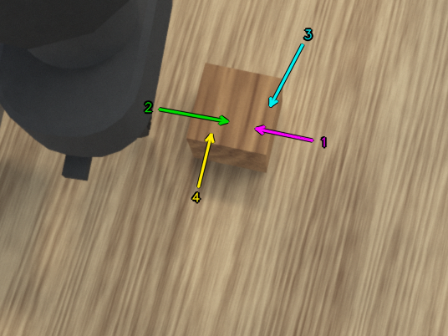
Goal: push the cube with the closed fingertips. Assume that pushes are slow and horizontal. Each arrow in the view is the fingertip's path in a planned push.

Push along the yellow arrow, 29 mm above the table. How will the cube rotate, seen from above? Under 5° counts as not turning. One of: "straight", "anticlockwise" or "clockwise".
clockwise
